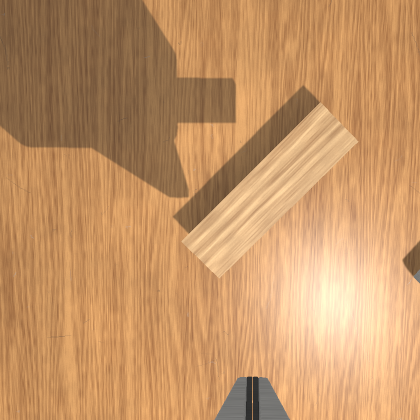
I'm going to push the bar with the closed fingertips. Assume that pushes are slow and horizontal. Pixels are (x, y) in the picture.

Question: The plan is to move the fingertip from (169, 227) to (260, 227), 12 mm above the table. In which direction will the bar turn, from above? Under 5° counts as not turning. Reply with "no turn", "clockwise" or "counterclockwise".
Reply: counterclockwise
